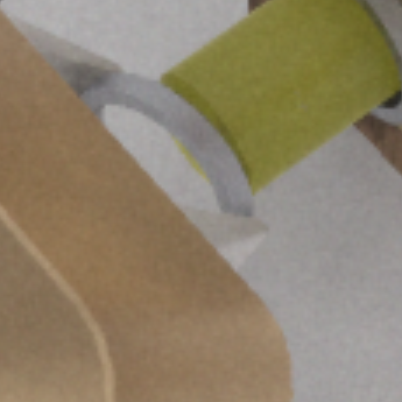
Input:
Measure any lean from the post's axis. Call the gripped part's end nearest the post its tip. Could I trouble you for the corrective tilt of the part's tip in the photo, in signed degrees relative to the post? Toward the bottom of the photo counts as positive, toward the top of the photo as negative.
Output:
+7°
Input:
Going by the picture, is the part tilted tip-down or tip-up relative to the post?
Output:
tip-up
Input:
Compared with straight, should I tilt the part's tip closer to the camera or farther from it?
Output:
Closer to the camera.
